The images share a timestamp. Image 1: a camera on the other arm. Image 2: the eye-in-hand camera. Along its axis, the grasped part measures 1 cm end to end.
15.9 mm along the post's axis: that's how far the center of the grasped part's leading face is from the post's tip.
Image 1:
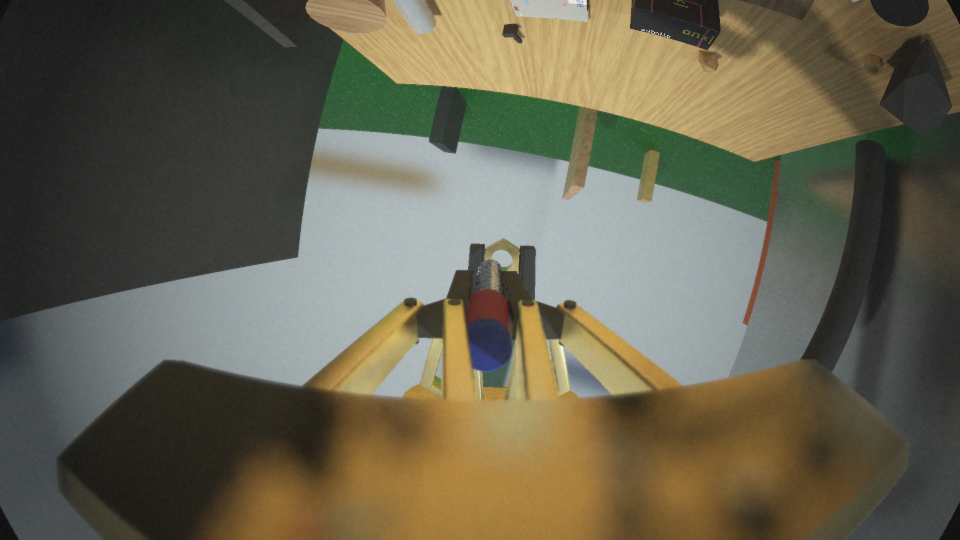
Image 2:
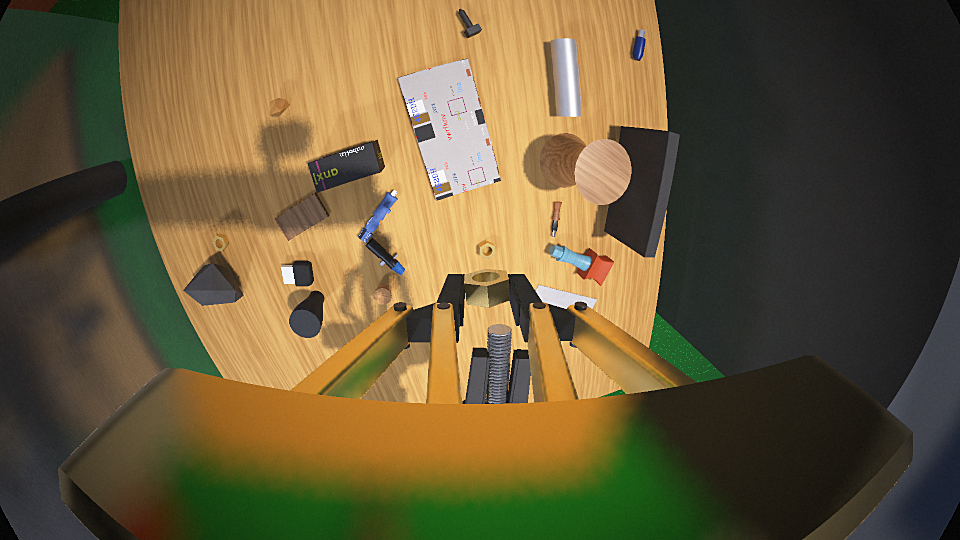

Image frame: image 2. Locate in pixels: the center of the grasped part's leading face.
(487, 297)
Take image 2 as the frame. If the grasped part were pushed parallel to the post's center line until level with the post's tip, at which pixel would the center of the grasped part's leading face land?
(487, 329)
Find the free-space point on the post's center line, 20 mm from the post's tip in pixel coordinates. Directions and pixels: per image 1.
(490, 258)
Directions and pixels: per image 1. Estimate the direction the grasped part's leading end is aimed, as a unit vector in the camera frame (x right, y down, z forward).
[-0.15, 0.25, -0.96]
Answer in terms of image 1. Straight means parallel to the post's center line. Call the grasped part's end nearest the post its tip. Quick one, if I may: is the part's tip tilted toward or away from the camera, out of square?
Toward
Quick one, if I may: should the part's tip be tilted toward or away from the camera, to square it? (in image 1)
Away
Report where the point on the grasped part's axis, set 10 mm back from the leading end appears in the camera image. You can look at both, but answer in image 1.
(502, 256)
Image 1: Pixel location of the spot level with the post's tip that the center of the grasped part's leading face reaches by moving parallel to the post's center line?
(501, 270)
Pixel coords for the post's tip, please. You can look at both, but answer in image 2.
(499, 329)
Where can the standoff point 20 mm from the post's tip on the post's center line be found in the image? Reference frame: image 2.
(501, 289)
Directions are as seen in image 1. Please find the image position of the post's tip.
(490, 269)
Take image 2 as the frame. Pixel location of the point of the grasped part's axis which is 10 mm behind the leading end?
(486, 277)
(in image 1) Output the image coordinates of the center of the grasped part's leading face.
(501, 261)
